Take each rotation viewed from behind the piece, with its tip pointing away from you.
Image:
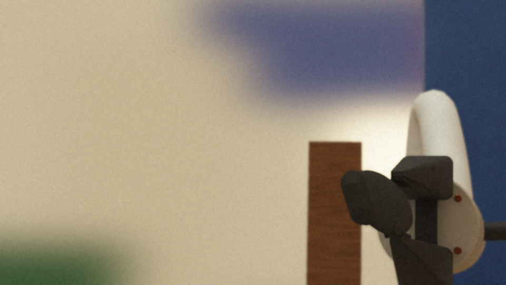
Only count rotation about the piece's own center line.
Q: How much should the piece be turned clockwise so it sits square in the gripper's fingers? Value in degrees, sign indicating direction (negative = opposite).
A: -20
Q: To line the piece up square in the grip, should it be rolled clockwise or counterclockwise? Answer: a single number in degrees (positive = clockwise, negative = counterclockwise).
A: -20
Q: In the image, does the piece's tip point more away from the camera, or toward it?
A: Toward
